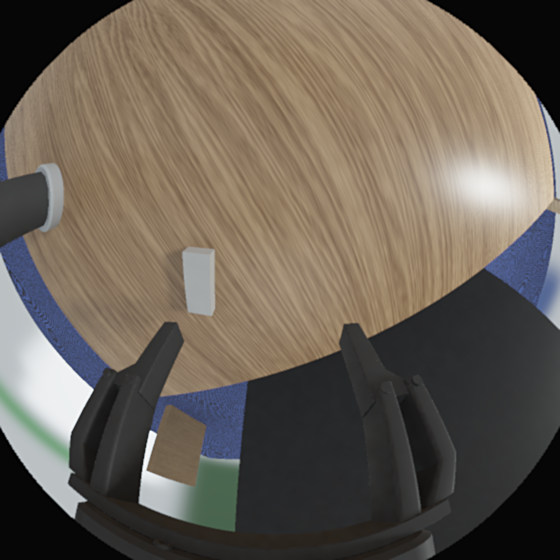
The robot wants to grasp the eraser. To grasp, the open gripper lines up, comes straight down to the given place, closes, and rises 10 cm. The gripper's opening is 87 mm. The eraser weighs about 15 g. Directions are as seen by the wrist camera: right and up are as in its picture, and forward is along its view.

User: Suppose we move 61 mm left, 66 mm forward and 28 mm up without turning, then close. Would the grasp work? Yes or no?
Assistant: Yes

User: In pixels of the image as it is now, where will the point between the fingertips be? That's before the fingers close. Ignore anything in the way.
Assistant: [197, 281]

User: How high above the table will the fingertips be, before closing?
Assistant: 6 mm
